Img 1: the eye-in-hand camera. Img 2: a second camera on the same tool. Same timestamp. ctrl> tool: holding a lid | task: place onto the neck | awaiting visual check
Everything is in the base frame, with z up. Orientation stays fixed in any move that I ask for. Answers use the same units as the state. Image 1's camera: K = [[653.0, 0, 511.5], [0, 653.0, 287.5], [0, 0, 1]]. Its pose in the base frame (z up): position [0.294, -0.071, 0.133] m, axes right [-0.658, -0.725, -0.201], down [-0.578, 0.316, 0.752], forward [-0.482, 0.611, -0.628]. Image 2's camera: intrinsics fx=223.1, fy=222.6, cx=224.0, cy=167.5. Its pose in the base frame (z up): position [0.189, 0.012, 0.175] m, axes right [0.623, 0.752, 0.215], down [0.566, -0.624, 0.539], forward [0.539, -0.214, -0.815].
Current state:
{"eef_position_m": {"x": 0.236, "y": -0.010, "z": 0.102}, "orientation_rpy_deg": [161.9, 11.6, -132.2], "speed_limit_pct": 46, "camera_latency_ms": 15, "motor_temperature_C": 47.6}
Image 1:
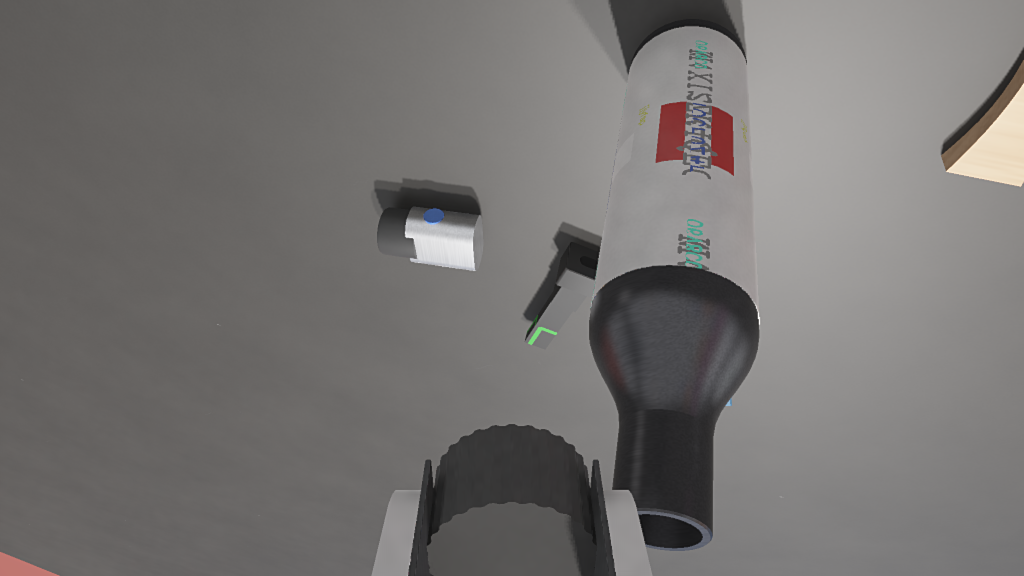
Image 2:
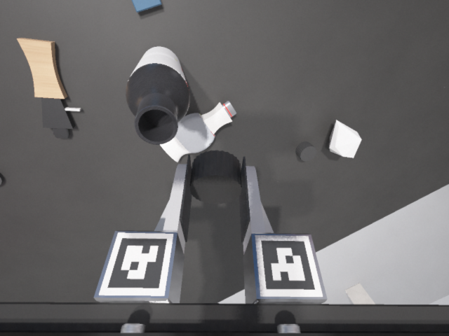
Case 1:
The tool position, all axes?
{"x": 0.236, "y": -0.010, "z": 0.102}
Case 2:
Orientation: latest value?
[161.9, 11.6, -132.2]
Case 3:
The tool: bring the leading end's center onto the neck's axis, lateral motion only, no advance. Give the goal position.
{"x": 0.208, "y": -0.015, "z": 0.102}
